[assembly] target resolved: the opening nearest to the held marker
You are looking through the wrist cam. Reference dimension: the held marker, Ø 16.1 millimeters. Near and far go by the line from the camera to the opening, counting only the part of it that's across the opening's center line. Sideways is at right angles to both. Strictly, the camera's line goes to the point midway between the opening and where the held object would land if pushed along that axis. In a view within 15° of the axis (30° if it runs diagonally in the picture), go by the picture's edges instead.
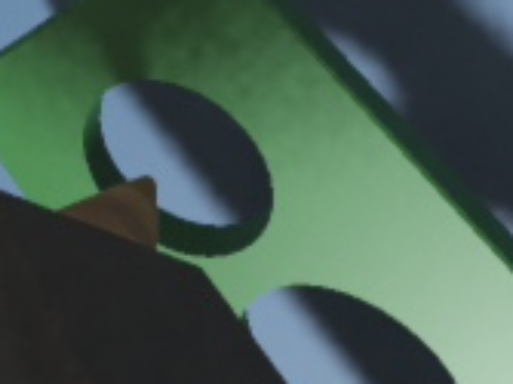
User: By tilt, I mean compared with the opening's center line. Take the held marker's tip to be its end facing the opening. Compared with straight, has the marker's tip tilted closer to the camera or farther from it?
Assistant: Farther from the camera.
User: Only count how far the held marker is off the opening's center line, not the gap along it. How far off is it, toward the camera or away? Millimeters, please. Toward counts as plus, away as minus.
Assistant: -0.8 mm
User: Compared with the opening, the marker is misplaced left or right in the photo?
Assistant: Left
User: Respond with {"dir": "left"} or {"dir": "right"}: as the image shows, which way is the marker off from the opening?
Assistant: {"dir": "left"}
